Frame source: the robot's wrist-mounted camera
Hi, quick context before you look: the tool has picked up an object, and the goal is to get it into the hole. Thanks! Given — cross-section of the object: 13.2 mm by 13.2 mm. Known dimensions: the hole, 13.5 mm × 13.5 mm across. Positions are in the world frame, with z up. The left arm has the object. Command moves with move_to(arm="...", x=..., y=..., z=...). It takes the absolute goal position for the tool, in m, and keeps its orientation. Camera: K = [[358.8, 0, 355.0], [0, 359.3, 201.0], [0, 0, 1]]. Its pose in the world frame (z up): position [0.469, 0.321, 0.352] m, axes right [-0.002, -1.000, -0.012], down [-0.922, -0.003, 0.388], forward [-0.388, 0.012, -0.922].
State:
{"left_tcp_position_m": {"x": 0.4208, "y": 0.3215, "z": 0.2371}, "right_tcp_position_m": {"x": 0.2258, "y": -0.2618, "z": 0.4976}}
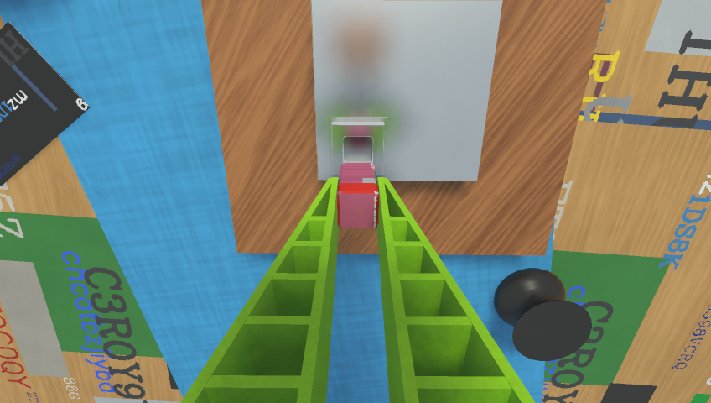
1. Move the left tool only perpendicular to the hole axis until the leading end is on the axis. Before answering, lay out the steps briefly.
Now at {"x": 0.4208, "y": 0.3215, "z": 0.2371}
Move by {"x": 0.0040, "y": 0.0002, "z": 0.0000}
x: 0.4208 + 0.0040 = 0.4248
y: 0.3215 + 0.0002 = 0.3217
z: 0.2371 + 0.0000 = 0.2371
=> move_to(arm="left", x=0.4248, y=0.3217, z=0.2371)
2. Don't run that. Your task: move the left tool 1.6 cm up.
move_to(arm="left", x=0.4208, y=0.3215, z=0.2531)
